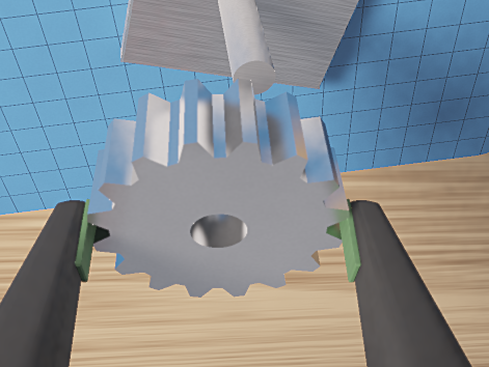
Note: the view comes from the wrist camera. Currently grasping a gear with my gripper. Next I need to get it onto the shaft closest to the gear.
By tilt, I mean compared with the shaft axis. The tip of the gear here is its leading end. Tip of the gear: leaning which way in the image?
Right

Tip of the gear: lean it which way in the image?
Left

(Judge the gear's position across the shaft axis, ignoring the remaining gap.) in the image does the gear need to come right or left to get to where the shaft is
right

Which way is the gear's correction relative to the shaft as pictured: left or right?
Right
